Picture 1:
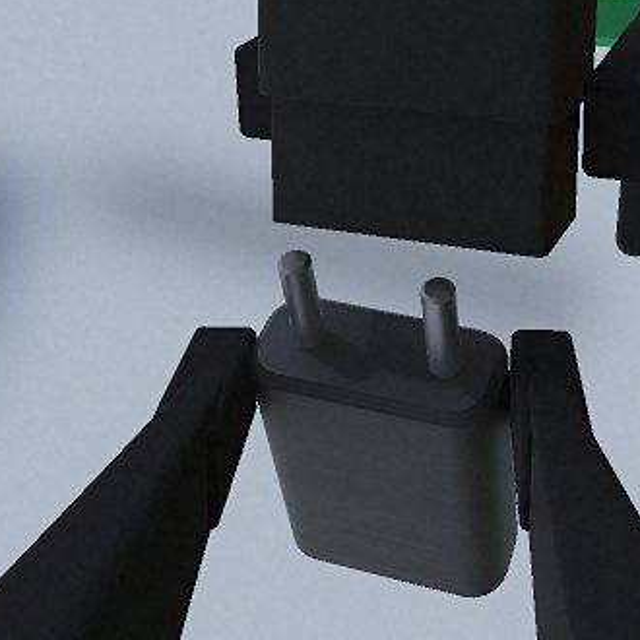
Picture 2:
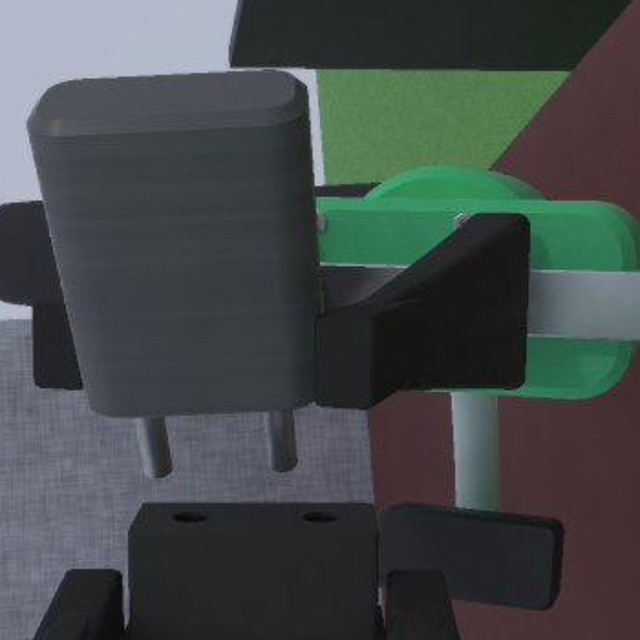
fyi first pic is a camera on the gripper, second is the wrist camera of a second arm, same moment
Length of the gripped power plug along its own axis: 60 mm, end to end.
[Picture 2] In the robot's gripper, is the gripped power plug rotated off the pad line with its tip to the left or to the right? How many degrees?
5° left
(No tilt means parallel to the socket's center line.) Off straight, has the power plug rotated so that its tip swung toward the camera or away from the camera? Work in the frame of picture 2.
Away from the camera
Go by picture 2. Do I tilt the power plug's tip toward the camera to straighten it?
Yes.
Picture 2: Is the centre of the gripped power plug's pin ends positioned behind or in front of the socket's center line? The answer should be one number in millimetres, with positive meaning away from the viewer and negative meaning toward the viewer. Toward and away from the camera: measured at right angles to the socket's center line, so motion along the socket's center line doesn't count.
6.8
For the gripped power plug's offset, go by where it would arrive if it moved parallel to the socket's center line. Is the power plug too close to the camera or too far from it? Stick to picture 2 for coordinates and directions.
Too far
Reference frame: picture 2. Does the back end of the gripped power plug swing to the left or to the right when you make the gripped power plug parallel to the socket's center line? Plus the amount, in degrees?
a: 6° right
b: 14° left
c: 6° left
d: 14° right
a
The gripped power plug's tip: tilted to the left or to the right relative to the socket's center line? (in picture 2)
Right
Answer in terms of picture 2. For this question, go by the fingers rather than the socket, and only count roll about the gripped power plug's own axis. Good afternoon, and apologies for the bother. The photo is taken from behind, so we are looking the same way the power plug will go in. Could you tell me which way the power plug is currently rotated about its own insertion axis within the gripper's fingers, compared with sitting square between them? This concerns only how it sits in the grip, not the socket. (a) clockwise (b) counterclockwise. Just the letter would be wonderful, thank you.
b
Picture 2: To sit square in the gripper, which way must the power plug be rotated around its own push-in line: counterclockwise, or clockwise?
It must be rotated clockwise, by 17 degrees.
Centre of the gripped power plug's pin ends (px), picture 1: (364, 273)
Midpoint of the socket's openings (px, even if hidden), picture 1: (426, 218)
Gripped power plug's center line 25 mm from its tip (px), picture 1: (383, 396)
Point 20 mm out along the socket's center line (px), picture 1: (423, 365)
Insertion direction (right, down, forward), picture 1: [0.03, -0.98, -0.20]
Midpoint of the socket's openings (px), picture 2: (256, 517)
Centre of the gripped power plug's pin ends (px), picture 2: (221, 468)
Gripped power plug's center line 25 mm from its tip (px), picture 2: (202, 332)
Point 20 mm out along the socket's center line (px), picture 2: (256, 383)
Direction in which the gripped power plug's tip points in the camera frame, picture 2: [0.04, 0.82, 0.56]
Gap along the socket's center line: 5.8 mm
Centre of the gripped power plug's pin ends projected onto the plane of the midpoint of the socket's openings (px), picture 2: (221, 505)
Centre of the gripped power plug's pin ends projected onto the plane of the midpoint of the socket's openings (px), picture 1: (364, 229)
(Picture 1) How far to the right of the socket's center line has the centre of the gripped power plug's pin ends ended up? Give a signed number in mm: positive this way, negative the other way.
-7.6
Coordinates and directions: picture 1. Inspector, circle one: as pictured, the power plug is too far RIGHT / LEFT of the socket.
Left
